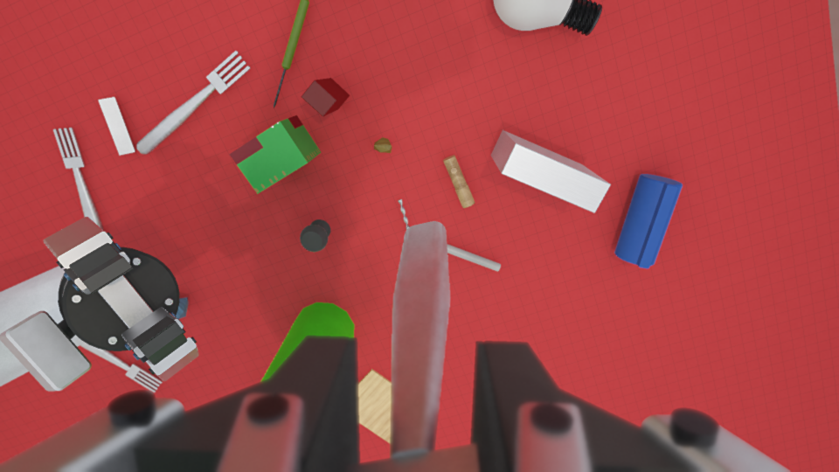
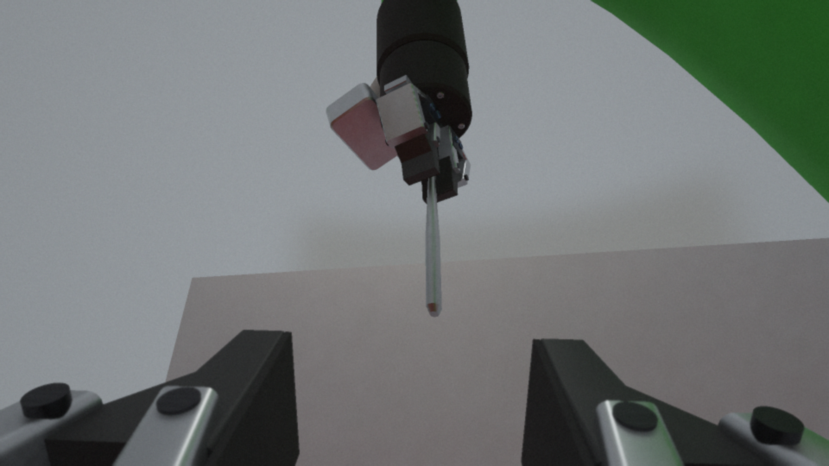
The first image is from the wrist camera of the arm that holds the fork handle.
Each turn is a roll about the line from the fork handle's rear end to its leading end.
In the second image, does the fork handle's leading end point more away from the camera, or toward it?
Toward
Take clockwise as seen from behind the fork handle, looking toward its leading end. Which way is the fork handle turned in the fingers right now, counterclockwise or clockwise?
Counterclockwise
